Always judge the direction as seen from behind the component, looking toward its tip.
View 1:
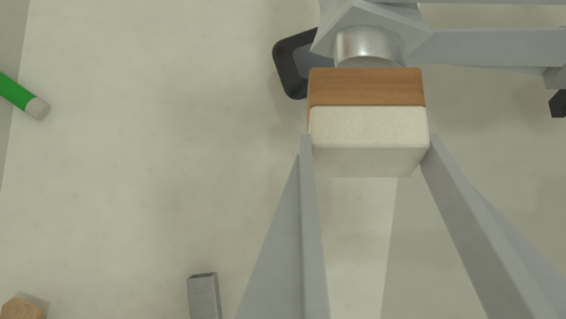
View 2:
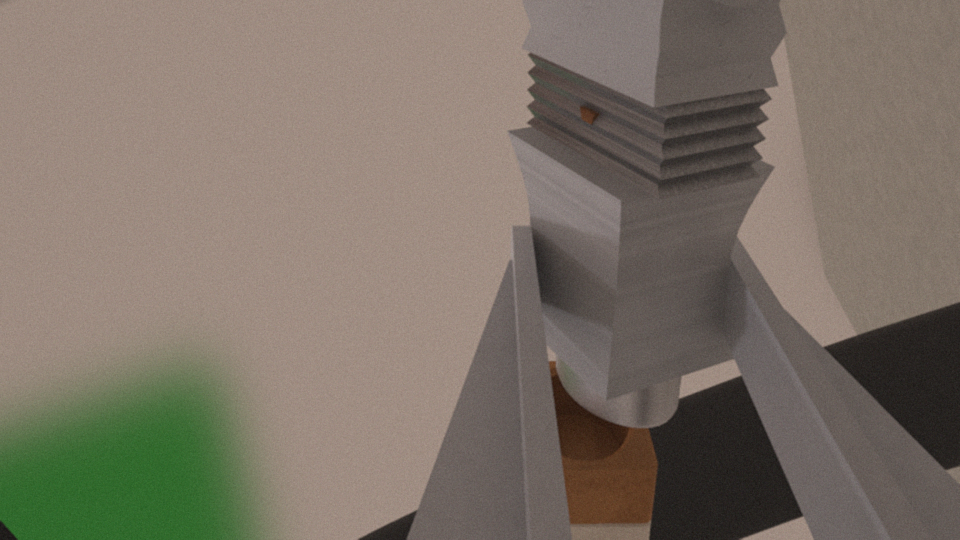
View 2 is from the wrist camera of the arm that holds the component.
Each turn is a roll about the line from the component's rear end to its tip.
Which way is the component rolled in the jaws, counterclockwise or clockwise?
Counterclockwise
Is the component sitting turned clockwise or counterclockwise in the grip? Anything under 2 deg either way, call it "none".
Counterclockwise
